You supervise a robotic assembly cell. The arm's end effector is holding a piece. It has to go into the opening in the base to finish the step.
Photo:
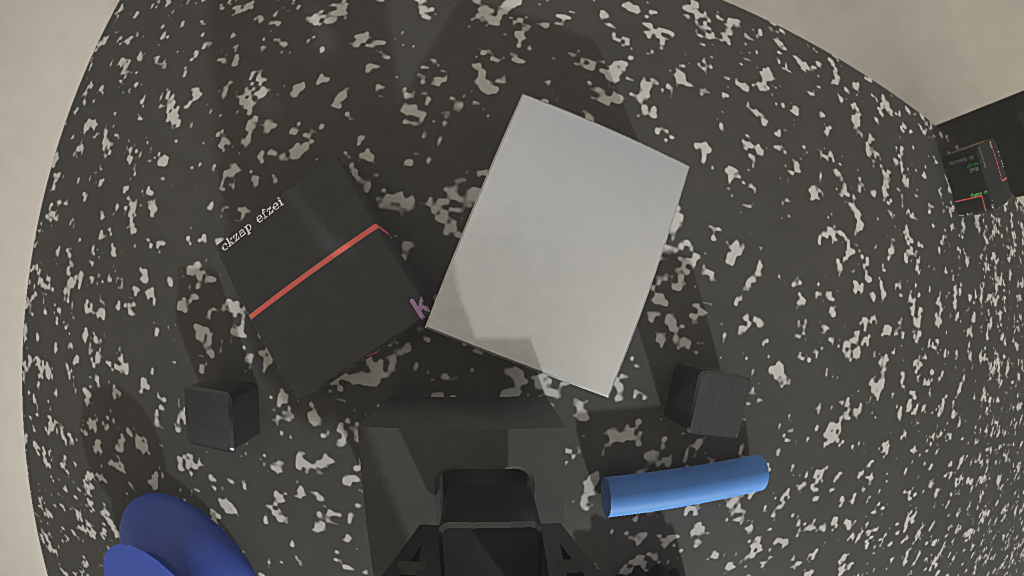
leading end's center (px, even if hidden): [489, 521]
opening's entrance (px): [485, 511]
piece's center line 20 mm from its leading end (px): [491, 565]
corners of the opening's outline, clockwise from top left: [438, 470], [530, 469], [529, 547], [442, 548]
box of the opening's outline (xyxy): [438, 469, 530, 548]
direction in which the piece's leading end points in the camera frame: [-0.06, 0.02, 1.00]

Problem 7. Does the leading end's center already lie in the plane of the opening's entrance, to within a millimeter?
no
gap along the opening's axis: 6 mm
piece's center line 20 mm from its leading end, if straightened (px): [491, 565]
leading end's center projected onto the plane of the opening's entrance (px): [489, 510]

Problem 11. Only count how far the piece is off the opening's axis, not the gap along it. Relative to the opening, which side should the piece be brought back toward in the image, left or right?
Left

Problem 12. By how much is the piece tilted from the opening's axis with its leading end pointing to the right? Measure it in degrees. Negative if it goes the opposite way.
0

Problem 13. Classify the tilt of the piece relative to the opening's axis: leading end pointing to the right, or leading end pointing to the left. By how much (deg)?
0°

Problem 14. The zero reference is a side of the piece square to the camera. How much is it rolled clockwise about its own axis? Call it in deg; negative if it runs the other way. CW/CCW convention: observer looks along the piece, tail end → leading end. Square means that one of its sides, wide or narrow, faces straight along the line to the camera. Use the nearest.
0
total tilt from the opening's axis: 0°
